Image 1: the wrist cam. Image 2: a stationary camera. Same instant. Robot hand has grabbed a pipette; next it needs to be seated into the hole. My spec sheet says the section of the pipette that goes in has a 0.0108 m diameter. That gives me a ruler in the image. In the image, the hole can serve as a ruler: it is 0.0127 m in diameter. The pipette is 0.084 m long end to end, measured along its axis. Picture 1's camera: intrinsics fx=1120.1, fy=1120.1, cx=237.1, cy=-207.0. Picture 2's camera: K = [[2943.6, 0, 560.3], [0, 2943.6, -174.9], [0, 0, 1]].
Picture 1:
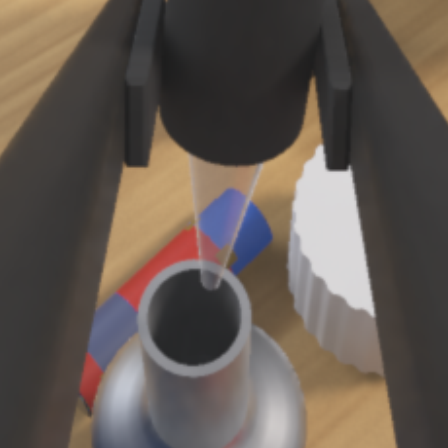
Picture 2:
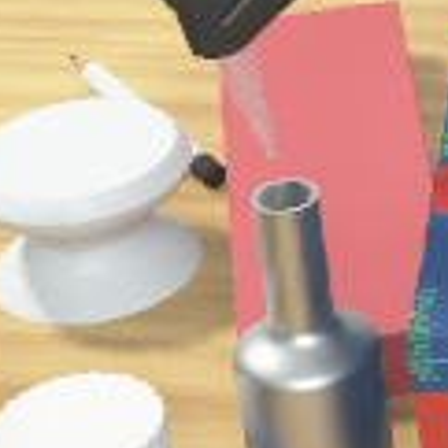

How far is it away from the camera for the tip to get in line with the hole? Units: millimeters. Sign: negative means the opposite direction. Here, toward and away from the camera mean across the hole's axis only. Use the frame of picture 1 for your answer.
-0.1
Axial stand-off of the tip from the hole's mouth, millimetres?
10.1 mm
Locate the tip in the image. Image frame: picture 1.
(210, 282)
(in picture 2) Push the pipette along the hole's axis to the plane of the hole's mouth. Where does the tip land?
(278, 192)
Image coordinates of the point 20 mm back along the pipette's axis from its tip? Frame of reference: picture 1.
(223, 179)
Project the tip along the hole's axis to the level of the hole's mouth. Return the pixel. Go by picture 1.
(211, 314)
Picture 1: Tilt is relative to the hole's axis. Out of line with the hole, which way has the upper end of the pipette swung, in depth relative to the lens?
Away from the lens
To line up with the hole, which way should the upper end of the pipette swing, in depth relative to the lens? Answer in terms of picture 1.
Toward the lens
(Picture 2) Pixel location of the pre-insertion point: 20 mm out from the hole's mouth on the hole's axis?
(274, 118)
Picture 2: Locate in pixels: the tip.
(273, 153)
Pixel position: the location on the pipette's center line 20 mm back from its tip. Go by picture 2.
(243, 81)
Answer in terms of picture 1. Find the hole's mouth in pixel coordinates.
(194, 315)
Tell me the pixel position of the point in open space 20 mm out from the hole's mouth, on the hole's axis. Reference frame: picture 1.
(191, 250)
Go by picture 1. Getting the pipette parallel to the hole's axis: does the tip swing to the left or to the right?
Right
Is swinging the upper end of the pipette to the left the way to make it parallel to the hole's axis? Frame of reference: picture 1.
Yes
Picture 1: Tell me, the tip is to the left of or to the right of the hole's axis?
Right
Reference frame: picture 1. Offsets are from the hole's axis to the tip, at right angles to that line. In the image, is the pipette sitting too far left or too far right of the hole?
Right
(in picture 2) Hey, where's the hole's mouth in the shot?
(285, 196)
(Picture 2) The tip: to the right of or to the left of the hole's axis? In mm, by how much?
Left, 1.3 mm
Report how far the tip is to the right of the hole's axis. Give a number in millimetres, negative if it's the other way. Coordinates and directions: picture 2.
-1.3
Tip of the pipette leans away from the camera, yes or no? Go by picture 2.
Yes
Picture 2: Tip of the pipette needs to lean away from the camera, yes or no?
No
